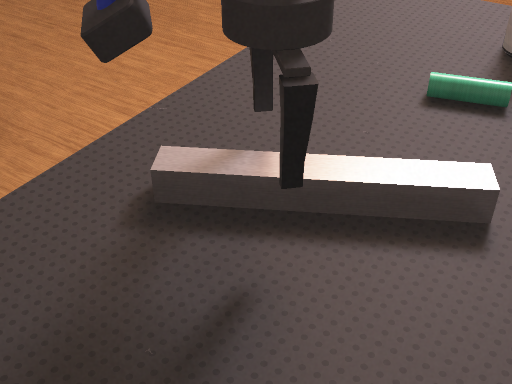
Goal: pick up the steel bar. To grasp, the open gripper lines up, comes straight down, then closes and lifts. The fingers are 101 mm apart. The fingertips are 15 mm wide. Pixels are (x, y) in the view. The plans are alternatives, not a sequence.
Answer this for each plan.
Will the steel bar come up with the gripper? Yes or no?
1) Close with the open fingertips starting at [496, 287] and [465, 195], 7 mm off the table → No
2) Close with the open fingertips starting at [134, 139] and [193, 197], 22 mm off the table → No
